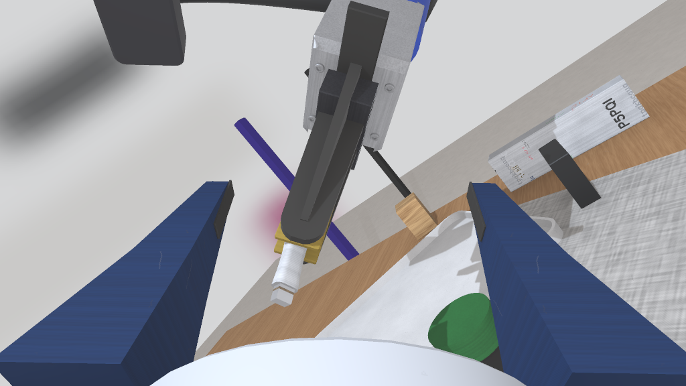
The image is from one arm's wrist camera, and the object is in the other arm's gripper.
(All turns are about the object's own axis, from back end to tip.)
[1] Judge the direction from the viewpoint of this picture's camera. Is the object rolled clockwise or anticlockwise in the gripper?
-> Clockwise
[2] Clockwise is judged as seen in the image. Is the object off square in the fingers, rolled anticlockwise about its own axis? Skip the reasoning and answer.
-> No
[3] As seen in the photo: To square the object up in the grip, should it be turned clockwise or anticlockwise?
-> Anticlockwise
